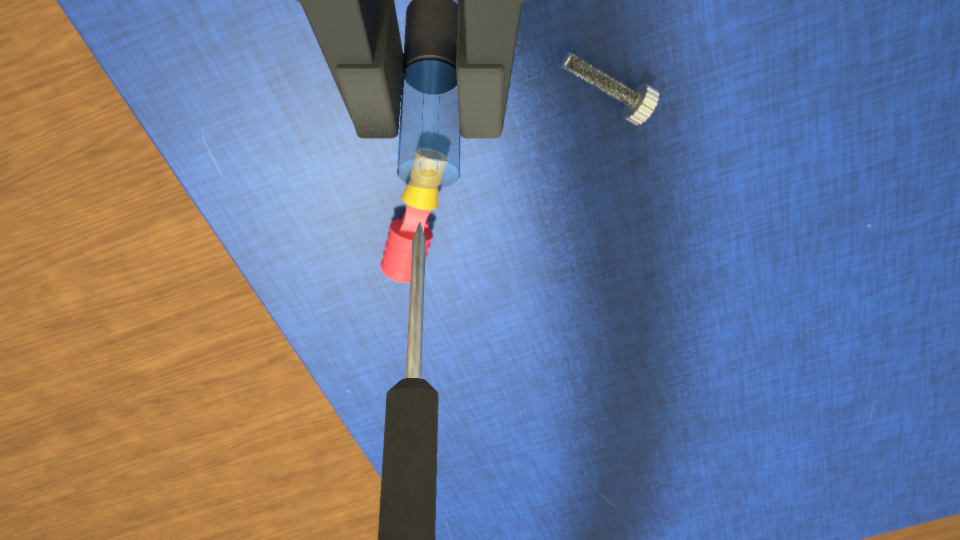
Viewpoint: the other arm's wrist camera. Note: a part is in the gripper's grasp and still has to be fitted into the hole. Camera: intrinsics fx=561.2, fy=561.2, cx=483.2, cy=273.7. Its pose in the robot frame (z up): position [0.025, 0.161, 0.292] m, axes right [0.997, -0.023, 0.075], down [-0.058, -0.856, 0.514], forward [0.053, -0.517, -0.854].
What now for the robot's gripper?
Tilt the part's back end 5° away from the viewer, pivoting on its tip. Move the part 1.3 mm to the right and 0.8 mm away from the viewer. Then slide it straight in.
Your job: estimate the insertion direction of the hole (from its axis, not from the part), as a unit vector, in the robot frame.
[0.07, 0.64, -0.76]
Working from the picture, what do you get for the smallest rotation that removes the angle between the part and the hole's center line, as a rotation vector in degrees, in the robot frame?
[5, -1, 0]
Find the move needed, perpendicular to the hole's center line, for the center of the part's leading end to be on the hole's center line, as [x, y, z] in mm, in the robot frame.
[1.2, -0.7, -0.5]
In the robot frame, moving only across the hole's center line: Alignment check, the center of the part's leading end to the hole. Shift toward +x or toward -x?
+x
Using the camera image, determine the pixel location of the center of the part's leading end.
[419, 222]
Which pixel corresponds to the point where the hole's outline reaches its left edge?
[420, 174]
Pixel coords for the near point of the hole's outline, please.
[428, 170]
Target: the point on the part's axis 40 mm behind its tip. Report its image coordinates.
[410, 457]
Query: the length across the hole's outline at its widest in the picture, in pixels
17 px
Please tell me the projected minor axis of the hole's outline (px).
8 px
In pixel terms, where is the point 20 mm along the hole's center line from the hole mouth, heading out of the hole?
[425, 276]
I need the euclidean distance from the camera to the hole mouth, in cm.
10.6 cm
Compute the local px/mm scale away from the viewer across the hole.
2.6
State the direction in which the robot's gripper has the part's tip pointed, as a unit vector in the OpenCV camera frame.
[-0.01, -0.91, 0.41]
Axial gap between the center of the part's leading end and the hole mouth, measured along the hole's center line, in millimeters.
10.2 mm
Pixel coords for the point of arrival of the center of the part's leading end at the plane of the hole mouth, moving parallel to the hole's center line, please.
[421, 171]
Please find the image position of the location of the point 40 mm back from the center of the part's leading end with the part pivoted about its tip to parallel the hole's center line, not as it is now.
[410, 458]
